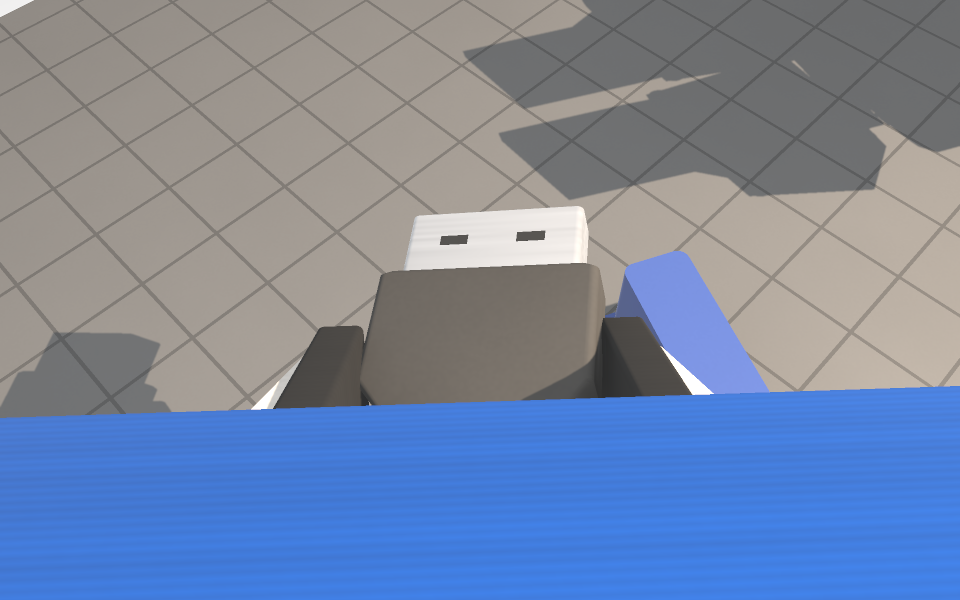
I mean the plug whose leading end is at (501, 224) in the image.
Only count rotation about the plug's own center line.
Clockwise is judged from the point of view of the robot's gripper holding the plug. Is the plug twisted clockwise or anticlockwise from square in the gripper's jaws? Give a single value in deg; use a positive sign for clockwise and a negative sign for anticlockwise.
-13
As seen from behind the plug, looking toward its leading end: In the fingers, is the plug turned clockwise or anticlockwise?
Anticlockwise
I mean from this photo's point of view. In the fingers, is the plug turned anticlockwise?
Yes
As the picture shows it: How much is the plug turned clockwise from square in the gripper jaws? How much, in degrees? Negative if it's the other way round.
-13
